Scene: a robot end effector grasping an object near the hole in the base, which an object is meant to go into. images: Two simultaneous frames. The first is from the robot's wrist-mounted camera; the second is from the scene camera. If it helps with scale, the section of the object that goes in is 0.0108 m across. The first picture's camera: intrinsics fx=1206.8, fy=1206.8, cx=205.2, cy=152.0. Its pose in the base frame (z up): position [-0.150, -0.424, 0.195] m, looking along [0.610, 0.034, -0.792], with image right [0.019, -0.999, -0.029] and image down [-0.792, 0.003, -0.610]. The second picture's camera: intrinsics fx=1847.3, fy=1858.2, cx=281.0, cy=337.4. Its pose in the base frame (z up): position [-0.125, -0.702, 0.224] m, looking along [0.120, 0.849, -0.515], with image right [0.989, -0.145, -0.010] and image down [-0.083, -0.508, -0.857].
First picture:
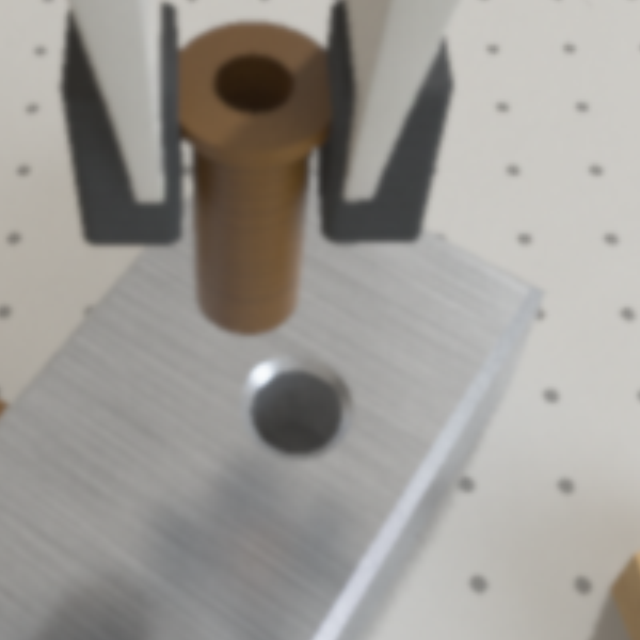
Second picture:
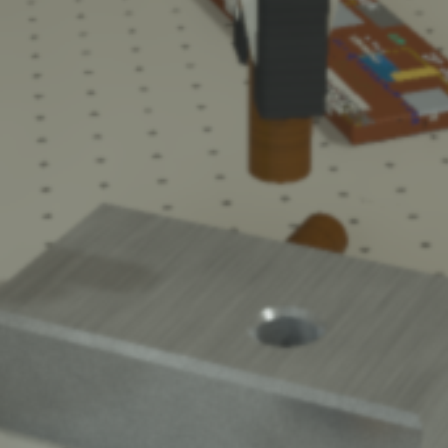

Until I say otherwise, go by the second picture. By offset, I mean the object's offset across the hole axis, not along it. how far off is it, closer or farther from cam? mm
farther, 6 mm

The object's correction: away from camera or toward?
Toward the camera.

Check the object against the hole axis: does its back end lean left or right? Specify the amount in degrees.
1 deg right

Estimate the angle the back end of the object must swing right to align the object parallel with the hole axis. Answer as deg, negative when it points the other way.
-1
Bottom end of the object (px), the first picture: [247, 289]
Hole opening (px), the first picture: [296, 406]
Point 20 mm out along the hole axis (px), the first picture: [302, 323]
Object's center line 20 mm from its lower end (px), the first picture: [250, 169]
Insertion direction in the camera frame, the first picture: [0.03, 0.61, 0.79]
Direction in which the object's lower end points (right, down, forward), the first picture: [0.01, 0.63, 0.78]
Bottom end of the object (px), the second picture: [279, 169]
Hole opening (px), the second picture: [286, 326]
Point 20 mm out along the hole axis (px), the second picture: [285, 223]
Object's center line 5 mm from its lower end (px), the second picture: [279, 142]
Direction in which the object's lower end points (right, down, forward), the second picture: [-0.02, 0.85, 0.53]
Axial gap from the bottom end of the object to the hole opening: 27 mm
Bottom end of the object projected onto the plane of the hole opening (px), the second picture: [280, 309]
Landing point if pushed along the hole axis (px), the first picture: [247, 407]
